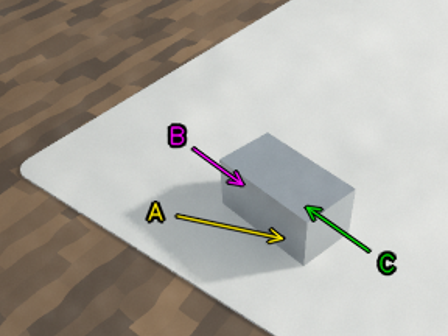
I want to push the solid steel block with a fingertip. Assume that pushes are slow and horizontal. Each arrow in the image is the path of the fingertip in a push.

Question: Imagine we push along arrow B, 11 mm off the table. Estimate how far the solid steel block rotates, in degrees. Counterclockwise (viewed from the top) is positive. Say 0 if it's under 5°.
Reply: 10
